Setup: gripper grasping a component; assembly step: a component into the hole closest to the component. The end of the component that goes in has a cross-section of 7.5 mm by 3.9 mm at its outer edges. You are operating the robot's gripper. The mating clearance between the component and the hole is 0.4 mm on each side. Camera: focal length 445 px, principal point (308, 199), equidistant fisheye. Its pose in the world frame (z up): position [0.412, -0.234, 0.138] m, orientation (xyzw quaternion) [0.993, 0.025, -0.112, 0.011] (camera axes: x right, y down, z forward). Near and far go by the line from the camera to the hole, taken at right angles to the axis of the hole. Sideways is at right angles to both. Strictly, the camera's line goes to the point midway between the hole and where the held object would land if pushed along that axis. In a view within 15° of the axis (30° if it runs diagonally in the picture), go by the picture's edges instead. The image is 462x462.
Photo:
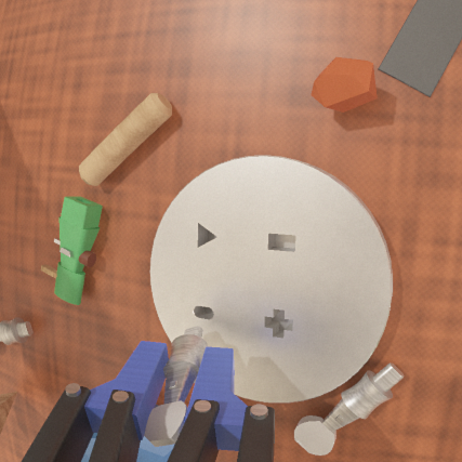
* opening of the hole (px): (203, 312)
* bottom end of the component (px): (194, 331)
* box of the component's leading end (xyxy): [184, 325, 203, 336]
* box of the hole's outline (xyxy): [193, 306, 213, 319]
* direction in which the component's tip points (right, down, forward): [-0.02, -0.41, 0.91]
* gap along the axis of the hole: 8 mm
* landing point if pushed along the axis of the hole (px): (203, 325)
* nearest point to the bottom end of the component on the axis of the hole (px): (193, 318)
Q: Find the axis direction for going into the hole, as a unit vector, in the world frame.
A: [0.00, 0.00, -1.00]
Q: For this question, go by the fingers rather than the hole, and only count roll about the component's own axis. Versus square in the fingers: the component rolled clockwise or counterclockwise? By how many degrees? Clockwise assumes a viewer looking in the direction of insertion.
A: counterclockwise, 26 deg
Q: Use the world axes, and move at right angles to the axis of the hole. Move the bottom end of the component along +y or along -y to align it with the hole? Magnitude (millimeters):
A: +y, 5 mm
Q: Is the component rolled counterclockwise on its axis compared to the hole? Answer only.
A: yes
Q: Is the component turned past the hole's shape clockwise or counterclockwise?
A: counterclockwise
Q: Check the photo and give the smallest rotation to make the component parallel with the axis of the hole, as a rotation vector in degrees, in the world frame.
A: [-23, -14, 0]
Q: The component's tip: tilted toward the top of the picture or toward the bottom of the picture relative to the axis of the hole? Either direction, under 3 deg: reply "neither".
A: up
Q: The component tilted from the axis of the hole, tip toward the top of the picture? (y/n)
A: yes
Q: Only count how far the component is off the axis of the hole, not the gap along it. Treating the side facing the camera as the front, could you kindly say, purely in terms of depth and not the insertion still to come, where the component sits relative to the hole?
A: Behind it
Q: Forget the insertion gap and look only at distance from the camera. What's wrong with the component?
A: Too far from the camera.
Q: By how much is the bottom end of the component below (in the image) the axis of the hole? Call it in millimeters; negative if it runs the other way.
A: 4
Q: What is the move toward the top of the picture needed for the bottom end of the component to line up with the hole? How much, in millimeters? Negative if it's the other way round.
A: 4
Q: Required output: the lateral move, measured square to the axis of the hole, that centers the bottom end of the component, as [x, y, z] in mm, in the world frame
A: [0.0, 4.9, 0.0]
